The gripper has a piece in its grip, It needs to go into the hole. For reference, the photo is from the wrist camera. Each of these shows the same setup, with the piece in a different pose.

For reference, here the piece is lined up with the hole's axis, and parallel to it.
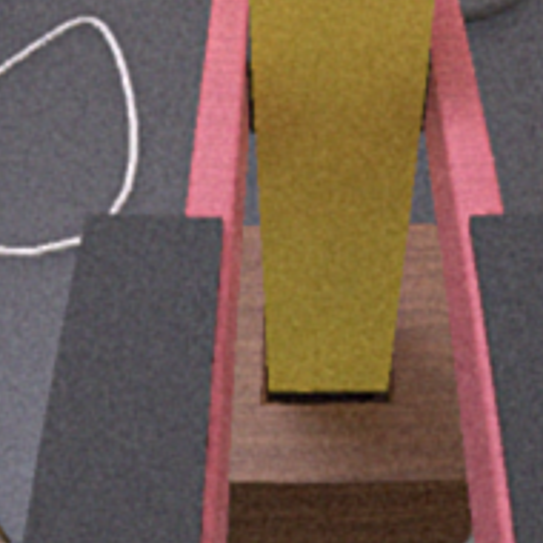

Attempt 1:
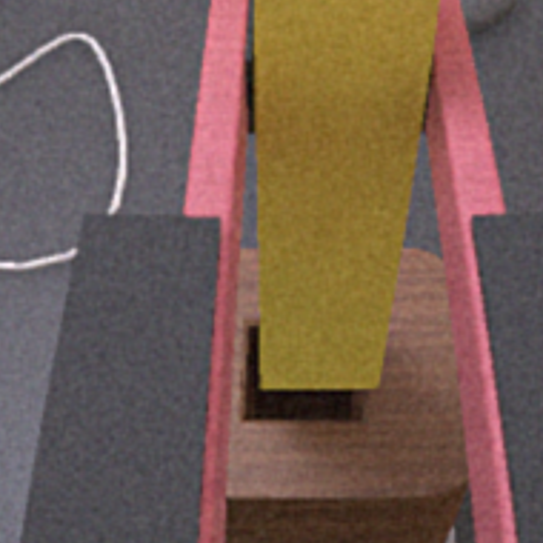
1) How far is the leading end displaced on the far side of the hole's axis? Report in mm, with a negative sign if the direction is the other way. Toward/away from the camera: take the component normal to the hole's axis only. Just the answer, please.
-0.1

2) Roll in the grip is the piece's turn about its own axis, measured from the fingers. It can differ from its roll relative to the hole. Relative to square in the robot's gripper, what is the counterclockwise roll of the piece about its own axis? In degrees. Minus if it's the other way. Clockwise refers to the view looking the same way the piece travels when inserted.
1

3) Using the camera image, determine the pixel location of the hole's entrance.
(303, 370)

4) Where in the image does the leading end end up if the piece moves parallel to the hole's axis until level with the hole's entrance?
(317, 370)

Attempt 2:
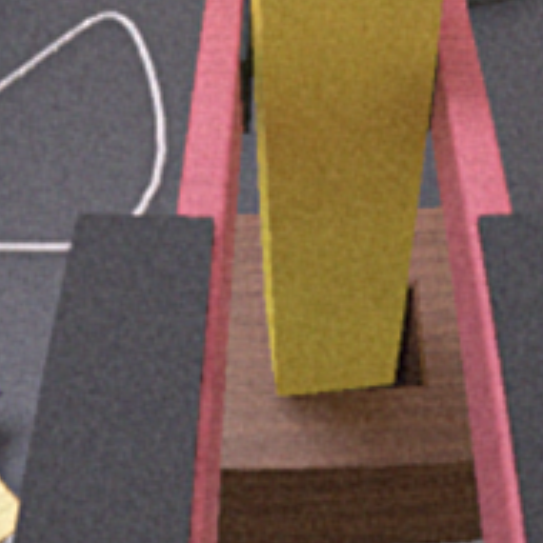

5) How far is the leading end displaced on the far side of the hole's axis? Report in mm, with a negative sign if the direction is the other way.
-3.0

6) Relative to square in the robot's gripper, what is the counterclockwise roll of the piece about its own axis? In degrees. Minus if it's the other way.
7

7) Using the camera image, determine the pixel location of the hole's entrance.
(358, 334)

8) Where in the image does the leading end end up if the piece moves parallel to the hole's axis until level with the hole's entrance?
(327, 347)

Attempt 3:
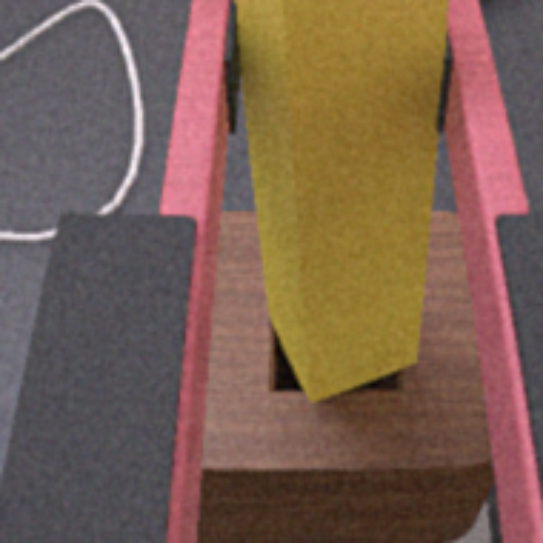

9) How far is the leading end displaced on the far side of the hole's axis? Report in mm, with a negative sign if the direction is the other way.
-1.6

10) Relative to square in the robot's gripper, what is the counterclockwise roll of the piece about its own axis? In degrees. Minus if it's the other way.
22

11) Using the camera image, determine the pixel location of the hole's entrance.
(334, 336)

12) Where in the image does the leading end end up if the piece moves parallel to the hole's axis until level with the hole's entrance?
(341, 343)

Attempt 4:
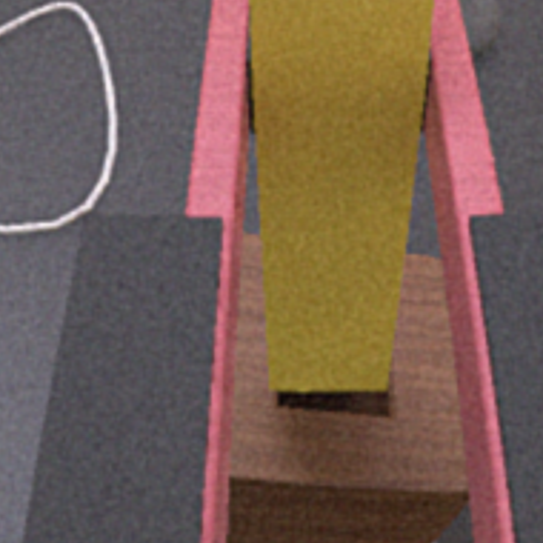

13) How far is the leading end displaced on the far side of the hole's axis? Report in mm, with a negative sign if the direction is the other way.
-5.6

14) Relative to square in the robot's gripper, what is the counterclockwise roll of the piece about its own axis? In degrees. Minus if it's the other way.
0

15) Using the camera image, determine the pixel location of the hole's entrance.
(334, 361)

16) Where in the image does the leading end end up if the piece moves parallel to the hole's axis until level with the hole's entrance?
(314, 376)
